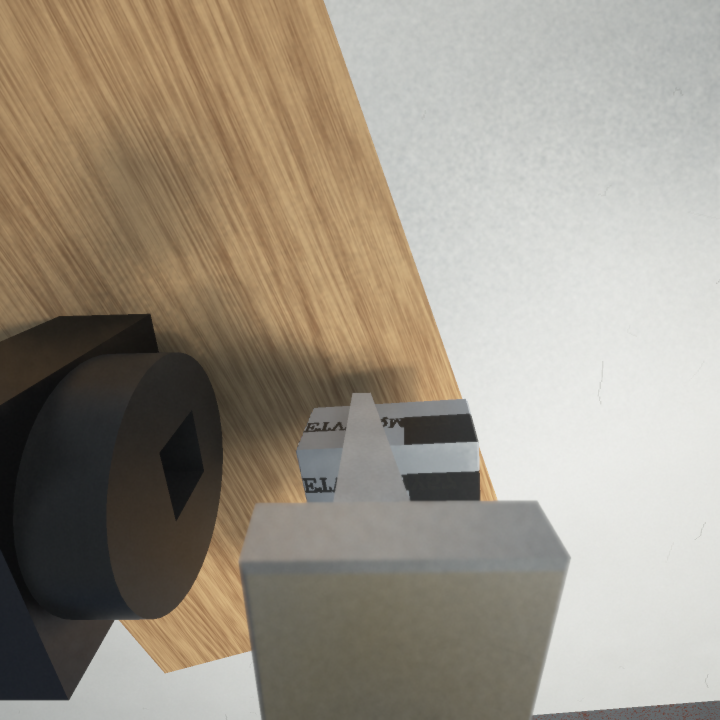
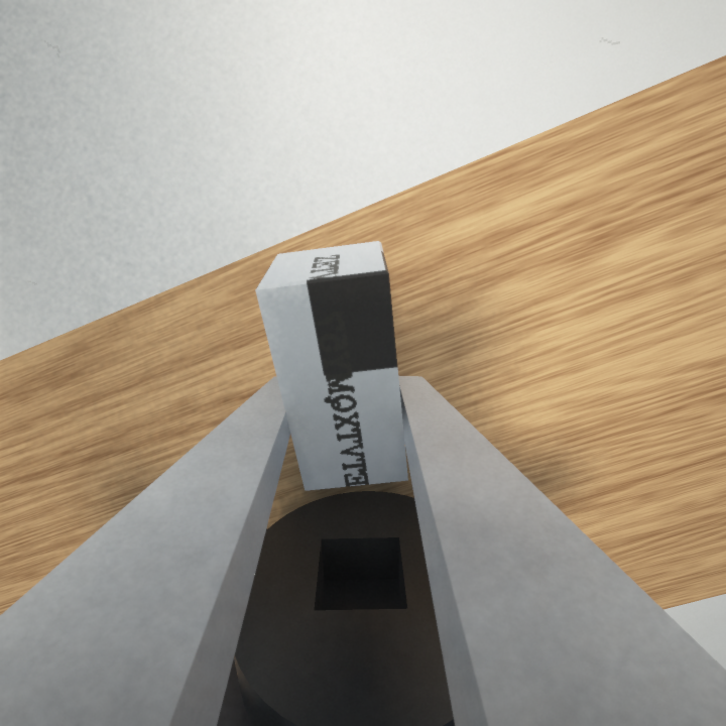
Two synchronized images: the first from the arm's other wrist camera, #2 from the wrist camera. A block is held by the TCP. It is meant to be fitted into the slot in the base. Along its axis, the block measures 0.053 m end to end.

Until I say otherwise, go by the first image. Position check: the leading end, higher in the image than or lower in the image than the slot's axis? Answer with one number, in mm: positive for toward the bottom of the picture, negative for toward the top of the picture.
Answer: 0

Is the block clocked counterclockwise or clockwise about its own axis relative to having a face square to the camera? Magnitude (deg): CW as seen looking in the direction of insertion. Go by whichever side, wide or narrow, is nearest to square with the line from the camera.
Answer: Counterclockwise, 35 degrees

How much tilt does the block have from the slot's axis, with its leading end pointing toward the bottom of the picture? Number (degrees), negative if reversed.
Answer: +1

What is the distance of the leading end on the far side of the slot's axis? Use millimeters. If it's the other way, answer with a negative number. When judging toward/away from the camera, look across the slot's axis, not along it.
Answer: 0

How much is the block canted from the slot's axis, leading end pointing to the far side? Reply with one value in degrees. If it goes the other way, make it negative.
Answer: +8

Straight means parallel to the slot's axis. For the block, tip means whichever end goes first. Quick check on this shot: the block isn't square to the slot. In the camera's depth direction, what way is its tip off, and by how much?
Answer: Away from the camera, 8°

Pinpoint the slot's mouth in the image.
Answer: (184, 463)

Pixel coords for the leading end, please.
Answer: (311, 460)

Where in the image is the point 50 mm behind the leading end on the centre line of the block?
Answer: (464, 453)

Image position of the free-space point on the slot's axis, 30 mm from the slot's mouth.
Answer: (272, 461)

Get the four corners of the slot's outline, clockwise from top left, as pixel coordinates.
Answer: (191, 409), (204, 471), (176, 522), (159, 452)

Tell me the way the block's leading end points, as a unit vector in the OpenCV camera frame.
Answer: [-0.98, 0.08, 0.16]

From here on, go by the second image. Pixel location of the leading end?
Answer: (356, 453)

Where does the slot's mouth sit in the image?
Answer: (360, 570)

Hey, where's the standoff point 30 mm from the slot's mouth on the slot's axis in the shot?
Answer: (358, 492)

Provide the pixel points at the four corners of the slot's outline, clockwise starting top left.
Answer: (321, 539), (399, 537), (407, 608), (314, 610)

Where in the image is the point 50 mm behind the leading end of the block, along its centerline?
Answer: (327, 274)

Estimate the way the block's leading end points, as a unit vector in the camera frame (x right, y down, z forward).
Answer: [0.13, 0.88, 0.47]

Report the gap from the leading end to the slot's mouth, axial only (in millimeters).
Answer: 43 mm

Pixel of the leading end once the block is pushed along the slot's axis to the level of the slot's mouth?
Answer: (359, 570)

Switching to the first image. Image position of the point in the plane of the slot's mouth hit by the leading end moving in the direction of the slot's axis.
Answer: (184, 462)
